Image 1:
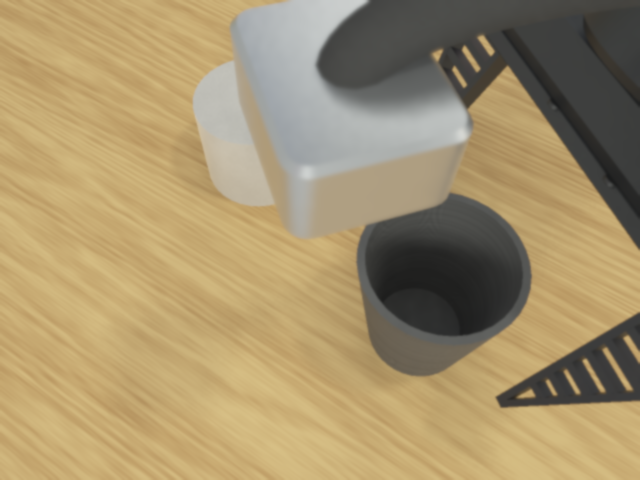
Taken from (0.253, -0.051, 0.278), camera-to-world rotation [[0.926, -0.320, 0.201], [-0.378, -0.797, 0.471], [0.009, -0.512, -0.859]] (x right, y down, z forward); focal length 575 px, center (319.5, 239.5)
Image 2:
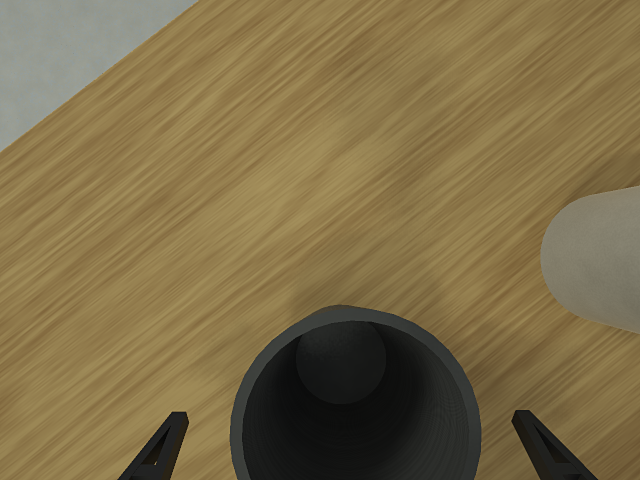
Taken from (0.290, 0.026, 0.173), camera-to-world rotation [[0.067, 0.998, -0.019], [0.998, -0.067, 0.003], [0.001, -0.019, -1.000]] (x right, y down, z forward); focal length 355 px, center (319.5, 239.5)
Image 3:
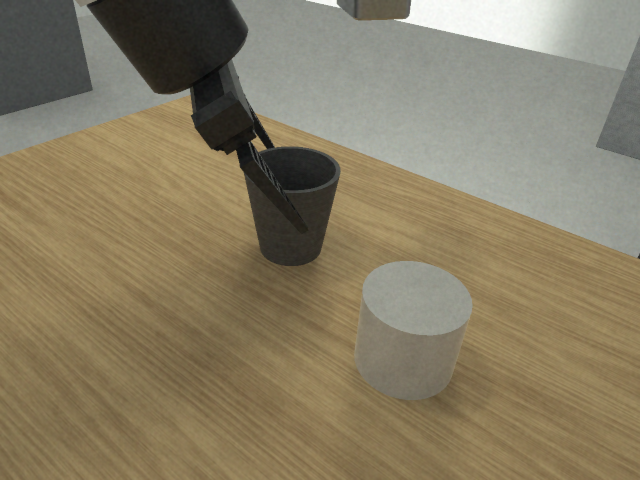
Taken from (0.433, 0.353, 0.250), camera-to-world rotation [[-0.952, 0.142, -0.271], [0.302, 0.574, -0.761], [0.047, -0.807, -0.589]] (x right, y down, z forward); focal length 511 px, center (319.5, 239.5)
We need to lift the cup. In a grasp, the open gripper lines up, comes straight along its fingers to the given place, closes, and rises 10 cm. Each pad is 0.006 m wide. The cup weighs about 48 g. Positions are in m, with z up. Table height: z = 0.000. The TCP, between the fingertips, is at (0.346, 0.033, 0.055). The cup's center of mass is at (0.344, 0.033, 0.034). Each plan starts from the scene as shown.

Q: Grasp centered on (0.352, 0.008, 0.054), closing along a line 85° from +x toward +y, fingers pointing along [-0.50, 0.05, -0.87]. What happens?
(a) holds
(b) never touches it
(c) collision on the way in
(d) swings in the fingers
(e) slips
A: c

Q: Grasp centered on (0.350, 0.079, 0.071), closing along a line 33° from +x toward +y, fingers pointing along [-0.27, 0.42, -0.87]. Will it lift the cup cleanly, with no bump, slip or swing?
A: No

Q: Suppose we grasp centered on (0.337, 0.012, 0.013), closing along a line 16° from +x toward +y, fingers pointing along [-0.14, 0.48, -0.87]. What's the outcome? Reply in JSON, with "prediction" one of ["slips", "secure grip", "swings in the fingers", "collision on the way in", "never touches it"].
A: {"prediction": "slips"}

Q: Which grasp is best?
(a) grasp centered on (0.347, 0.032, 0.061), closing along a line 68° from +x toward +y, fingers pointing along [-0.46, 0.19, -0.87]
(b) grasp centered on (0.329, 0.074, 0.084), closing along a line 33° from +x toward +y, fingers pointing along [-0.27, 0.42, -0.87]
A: (a)

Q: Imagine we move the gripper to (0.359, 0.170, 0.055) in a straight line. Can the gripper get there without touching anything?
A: No.

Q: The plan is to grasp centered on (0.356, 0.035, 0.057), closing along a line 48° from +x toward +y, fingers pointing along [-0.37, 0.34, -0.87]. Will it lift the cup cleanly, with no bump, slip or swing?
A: Yes

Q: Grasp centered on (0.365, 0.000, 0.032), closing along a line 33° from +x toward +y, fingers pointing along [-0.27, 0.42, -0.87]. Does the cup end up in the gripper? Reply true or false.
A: false

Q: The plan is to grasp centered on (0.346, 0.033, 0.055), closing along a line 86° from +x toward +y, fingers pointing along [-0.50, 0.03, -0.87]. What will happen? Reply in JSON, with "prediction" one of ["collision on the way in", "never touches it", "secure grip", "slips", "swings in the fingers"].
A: {"prediction": "secure grip"}

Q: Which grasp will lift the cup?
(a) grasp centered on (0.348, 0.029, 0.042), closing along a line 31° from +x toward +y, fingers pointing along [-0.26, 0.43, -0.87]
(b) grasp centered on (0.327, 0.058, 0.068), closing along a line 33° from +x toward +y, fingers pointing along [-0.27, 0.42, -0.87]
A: (a)

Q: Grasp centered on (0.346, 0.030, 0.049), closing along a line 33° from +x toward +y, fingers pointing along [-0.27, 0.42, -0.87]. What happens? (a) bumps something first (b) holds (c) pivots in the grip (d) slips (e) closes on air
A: b
